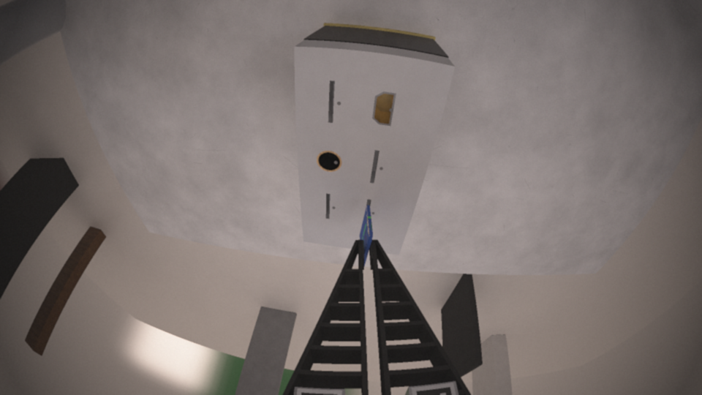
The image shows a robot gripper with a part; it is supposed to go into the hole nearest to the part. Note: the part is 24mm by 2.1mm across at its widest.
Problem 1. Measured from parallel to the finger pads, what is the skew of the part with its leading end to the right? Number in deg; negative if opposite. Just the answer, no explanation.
0

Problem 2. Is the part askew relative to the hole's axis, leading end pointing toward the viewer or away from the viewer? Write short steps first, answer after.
If it were straight, the part would be seen about 47° from end-on
It's seen about 34° from end-on
Its rear end leans 47 - 34 = 13° toward the viewer, so its leading end points away from the viewer
So: away

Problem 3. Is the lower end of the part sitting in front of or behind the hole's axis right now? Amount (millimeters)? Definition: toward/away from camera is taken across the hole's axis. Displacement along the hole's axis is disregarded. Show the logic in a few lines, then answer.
Leading end at (364, 220), hole at (367, 212)
Gap along the axis ≈ 10.8 mm
Pushed straight in, it lands at (365, 209)
Its miss has a component of 3.1 px toward the viewer
Scale that way ≈ 1.03 px/mm
Offset = 3.1 / 1.03 = 3.0 mm
So: in front, 3.0 mm

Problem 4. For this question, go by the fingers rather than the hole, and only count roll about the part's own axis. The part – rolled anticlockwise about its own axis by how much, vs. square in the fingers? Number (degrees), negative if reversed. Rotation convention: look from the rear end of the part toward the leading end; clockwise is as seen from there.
-10

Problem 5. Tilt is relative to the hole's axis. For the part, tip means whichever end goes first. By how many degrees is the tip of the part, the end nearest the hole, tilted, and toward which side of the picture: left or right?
6° to the left

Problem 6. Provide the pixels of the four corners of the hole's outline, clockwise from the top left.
(367, 199), (371, 199), (367, 224), (363, 223)

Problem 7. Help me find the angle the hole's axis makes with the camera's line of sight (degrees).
46°

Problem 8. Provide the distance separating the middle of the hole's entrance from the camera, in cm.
19.2 cm

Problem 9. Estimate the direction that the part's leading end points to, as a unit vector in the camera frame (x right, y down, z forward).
[0.00, -0.50, 0.87]

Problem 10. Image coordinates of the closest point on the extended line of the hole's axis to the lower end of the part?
(365, 223)

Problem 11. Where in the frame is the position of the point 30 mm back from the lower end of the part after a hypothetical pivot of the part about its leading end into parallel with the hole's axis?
(359, 257)

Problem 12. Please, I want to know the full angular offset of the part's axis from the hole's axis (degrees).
15°
